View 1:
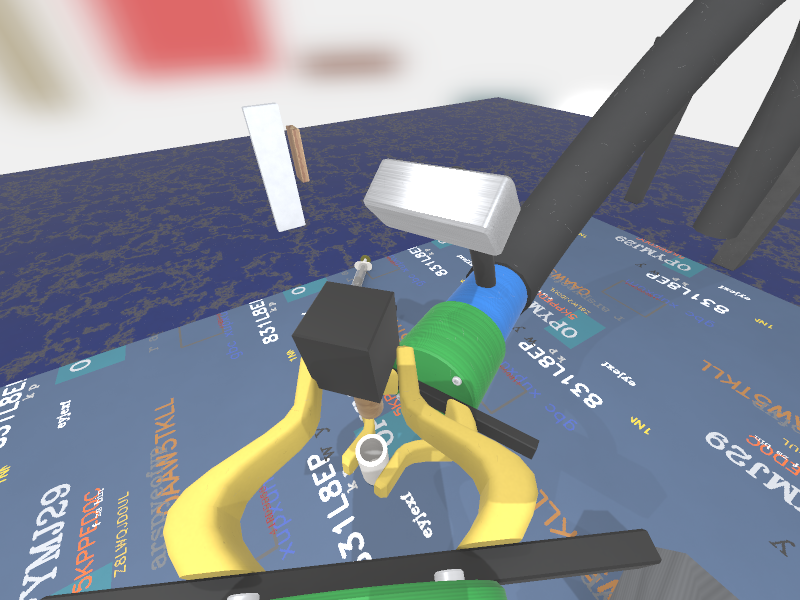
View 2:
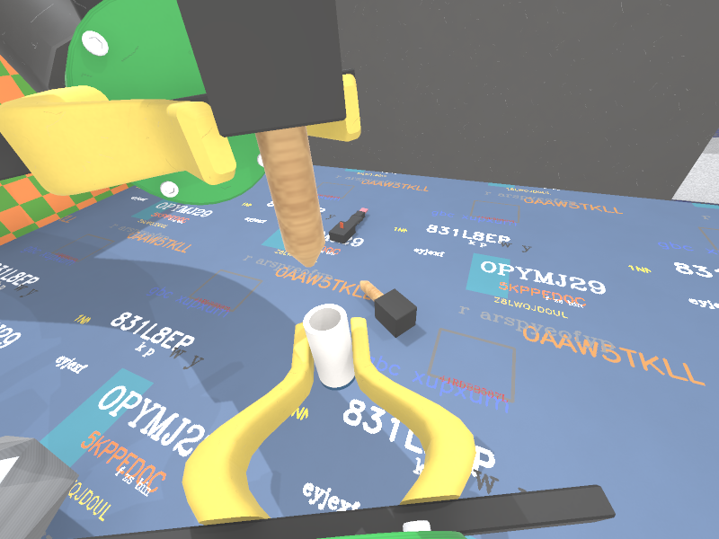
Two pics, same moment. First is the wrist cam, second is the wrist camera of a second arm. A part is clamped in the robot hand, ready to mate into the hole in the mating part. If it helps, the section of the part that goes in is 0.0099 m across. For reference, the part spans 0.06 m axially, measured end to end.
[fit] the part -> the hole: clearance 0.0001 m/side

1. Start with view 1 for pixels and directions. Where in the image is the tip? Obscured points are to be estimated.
(372, 413)
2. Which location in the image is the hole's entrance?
(371, 449)
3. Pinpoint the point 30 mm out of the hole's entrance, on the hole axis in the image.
(363, 419)
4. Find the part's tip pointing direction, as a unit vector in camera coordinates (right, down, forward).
[0.06, 0.70, 0.71]
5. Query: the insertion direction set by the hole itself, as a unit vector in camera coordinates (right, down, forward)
[0.03, 0.70, 0.71]
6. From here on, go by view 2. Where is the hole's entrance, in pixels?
(325, 318)
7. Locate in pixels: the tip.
(309, 264)
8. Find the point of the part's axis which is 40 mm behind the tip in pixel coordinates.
(270, 78)
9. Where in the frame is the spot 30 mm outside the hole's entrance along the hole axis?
(305, 235)
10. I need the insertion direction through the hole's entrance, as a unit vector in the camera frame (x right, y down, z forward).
[0.10, 0.81, 0.58]
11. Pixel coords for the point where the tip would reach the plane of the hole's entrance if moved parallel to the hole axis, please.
(325, 331)
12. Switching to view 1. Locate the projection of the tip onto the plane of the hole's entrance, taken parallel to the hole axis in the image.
(377, 438)
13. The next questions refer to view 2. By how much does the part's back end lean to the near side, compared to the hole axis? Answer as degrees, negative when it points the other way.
-1
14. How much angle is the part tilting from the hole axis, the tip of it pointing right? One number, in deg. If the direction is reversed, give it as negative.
-2
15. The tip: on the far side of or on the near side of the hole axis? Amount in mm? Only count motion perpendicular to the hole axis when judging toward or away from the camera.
Near side, 5.3 mm
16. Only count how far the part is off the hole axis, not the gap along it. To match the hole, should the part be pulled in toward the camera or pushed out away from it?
Pushed out
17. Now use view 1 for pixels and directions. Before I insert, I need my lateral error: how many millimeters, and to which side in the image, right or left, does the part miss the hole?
3.7 mm, right
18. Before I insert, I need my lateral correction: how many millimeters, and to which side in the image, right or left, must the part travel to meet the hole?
3.7 mm, left
